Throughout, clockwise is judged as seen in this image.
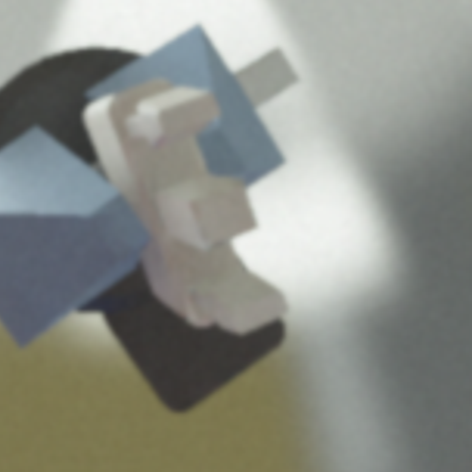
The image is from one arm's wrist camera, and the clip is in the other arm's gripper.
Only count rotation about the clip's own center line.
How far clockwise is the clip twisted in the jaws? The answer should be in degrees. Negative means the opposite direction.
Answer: 12
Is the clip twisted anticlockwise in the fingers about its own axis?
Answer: No
